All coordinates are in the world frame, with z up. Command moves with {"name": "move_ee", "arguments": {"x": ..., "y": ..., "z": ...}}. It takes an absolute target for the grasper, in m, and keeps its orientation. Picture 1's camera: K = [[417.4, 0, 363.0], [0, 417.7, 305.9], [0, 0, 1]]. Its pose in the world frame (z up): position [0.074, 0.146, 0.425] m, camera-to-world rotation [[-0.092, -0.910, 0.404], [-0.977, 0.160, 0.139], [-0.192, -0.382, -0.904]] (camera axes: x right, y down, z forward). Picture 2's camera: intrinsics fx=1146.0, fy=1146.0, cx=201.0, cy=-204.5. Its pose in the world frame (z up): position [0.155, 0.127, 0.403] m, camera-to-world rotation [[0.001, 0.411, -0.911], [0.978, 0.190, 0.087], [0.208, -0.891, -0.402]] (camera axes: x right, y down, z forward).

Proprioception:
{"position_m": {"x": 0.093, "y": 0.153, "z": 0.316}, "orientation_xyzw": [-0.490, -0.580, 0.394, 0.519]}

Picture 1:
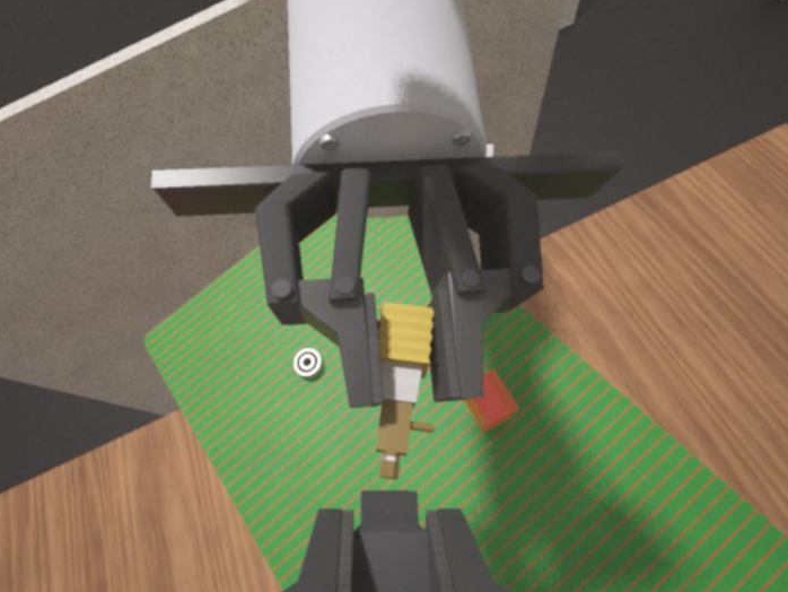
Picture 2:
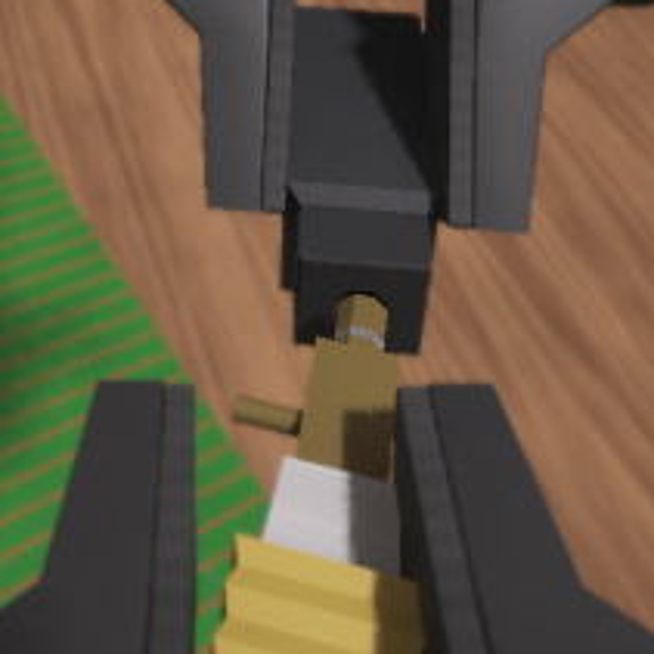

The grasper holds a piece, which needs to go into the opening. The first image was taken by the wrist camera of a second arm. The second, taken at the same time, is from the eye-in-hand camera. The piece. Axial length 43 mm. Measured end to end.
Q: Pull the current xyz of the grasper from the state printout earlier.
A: {"x": 0.093, "y": 0.153, "z": 0.316}

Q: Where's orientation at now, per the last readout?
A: [-0.490, -0.580, 0.394, 0.519]
